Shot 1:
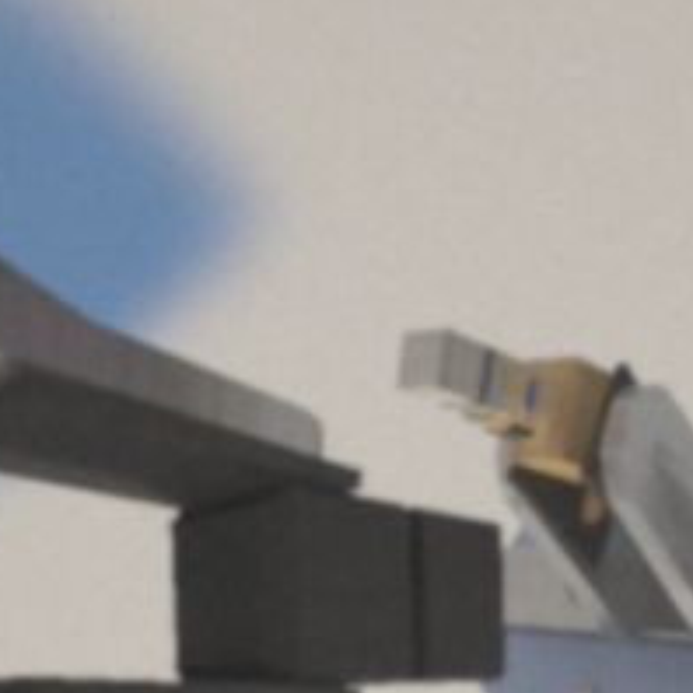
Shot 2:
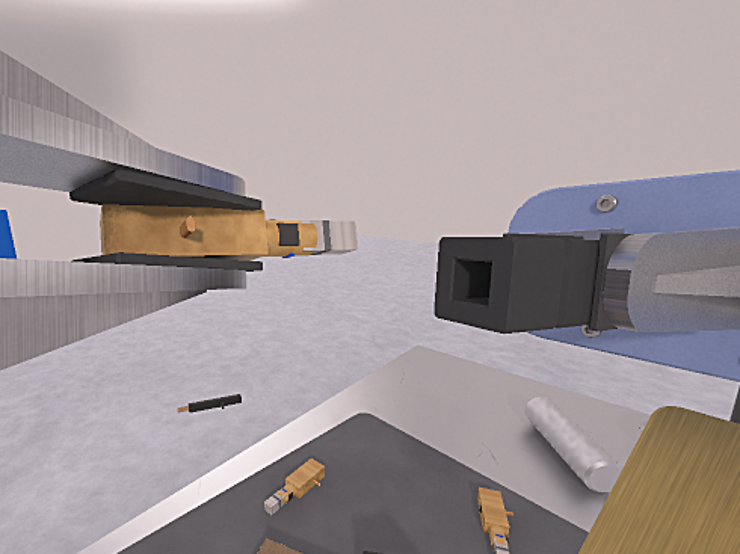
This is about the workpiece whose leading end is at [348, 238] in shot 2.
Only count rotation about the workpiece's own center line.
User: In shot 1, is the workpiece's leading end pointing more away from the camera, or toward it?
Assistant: Toward
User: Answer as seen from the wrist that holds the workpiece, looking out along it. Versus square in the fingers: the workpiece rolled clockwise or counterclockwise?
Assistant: Counterclockwise
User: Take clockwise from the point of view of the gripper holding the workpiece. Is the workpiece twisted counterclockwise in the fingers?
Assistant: Yes
